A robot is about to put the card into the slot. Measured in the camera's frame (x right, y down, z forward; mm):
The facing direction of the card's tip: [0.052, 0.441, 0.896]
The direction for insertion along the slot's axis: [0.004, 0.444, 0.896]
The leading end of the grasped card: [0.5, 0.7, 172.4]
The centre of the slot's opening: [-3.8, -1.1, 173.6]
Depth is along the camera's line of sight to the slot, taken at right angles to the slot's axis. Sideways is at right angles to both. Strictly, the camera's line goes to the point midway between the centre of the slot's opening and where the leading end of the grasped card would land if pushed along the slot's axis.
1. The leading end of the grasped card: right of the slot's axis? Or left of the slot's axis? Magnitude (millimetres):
right, 4.2 mm
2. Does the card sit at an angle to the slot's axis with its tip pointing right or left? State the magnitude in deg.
right, 3°
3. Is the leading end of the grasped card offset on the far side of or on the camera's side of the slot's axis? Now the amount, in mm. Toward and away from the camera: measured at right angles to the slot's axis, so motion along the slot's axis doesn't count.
camera's side, 2.3 mm
